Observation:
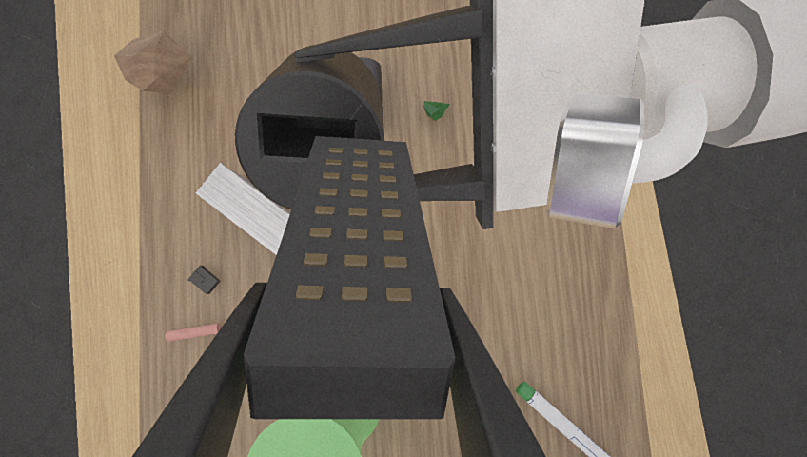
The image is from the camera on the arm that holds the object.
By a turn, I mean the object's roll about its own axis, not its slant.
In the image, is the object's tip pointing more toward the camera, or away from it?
Away
